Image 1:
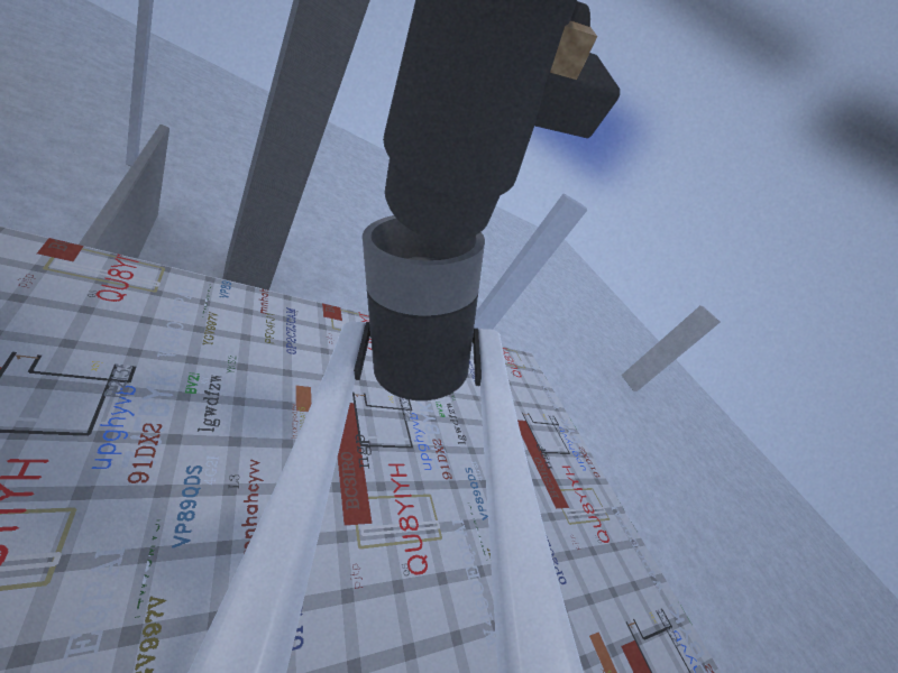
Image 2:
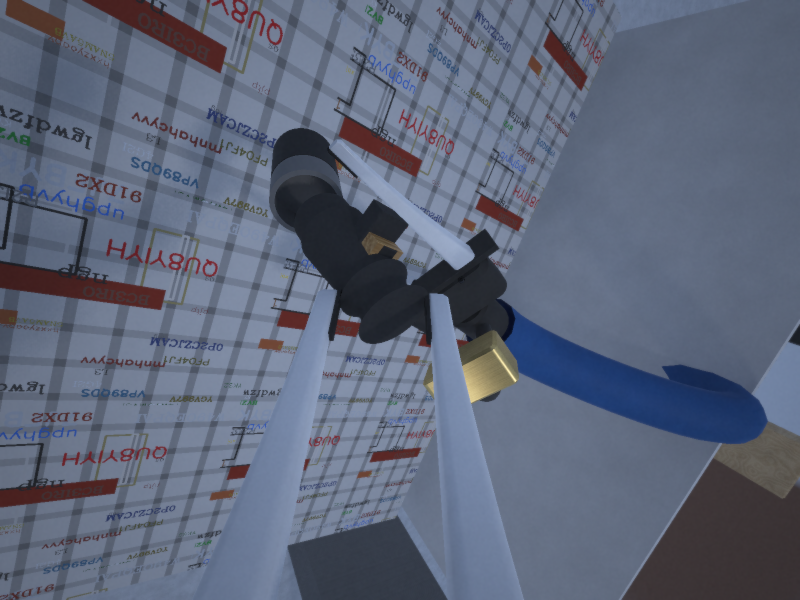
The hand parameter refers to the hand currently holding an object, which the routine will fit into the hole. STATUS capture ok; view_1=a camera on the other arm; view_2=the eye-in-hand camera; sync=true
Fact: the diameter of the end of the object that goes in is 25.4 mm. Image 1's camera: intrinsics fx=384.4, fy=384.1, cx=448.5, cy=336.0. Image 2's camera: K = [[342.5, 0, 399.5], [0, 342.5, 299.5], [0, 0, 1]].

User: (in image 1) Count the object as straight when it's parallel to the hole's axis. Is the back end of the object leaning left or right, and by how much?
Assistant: Right, 11°

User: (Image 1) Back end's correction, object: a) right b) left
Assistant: b

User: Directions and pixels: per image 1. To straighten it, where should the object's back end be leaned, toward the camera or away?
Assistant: It should be leaned away from the camera.

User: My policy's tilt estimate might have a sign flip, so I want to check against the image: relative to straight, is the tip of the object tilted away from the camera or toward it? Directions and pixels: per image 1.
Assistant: The tip is tilted away from the camera.

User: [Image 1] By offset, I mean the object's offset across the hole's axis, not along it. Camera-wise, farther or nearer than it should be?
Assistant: Nearer

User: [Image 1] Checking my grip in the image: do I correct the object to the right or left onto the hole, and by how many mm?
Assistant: Left, 3.1 mm

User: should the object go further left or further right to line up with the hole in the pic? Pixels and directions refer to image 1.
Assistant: further left
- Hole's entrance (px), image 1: [424, 235]
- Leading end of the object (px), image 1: [437, 205]
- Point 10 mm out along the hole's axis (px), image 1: [425, 197]
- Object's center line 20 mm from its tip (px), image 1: [461, 121]
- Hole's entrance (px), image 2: [307, 204]
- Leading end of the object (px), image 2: [321, 218]
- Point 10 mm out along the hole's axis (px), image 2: [308, 216]
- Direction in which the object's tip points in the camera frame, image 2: [-0.53, -0.68, 0.51]
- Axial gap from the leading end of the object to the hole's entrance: 9.9 mm
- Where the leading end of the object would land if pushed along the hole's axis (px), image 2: [320, 206]
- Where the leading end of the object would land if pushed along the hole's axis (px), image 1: [436, 244]
